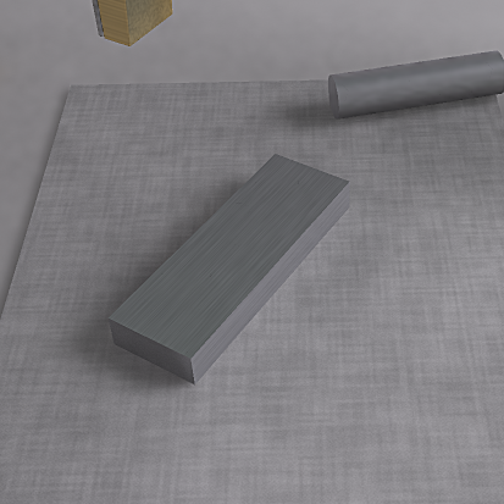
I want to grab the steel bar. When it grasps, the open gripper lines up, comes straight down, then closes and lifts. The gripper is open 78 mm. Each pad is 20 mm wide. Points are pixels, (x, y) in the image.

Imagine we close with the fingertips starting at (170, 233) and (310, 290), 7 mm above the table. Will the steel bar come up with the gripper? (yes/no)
yes
